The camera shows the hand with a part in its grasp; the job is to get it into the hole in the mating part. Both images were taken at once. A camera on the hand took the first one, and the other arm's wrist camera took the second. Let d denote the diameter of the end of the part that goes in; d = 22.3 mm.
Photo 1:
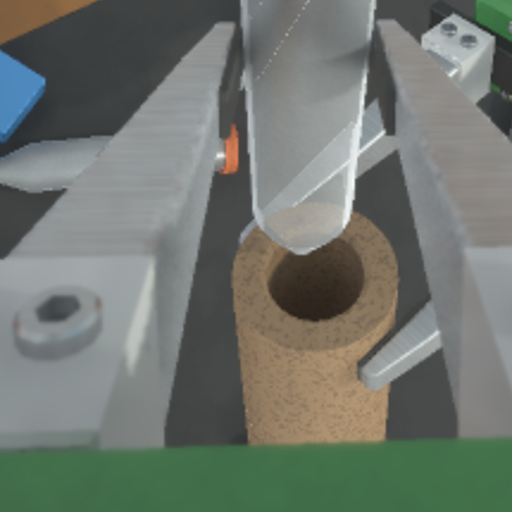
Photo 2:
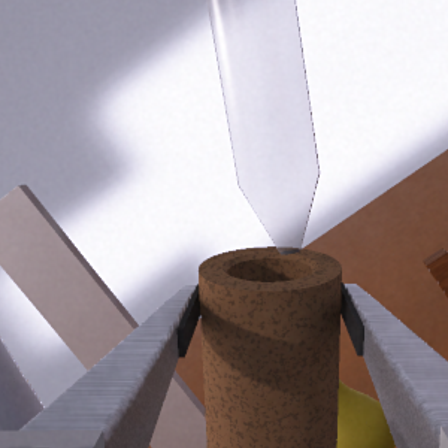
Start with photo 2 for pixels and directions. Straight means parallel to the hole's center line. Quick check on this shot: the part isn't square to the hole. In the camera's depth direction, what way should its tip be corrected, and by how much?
Away from the camera, 5°

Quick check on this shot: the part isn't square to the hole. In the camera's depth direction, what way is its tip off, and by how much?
Toward the camera, 5°

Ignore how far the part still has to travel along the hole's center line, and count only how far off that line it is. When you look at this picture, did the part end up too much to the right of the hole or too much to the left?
right

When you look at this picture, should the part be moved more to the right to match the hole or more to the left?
left

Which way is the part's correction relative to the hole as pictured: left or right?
Left

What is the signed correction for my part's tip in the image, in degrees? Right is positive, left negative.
-9°
